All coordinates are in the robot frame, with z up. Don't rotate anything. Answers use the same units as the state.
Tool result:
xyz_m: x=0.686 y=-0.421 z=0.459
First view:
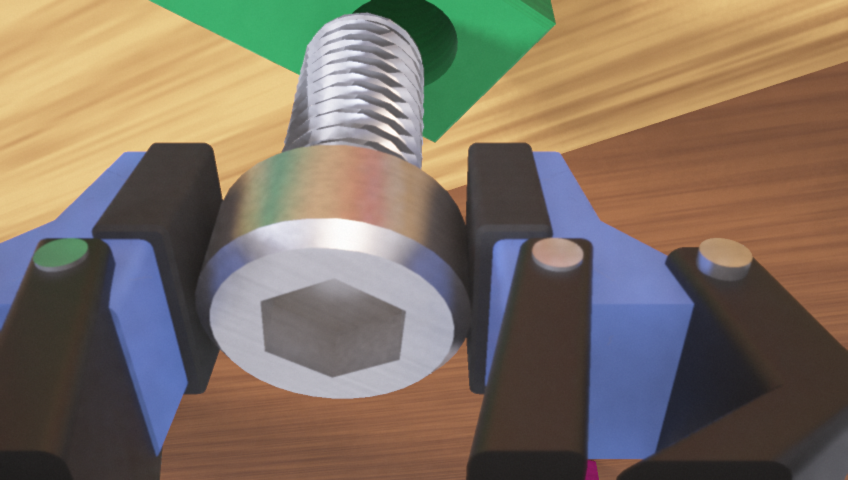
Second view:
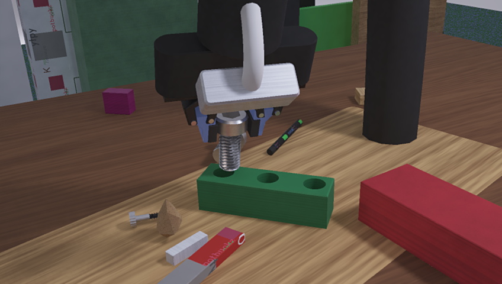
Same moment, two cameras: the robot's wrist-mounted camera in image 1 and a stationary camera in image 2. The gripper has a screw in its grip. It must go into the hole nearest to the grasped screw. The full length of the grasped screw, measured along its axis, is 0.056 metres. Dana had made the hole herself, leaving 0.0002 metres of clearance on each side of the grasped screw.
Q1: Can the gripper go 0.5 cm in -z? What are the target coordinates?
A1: x=0.686 y=-0.421 z=0.454

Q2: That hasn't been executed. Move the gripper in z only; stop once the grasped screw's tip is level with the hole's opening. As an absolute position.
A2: x=0.686 y=-0.421 z=0.453
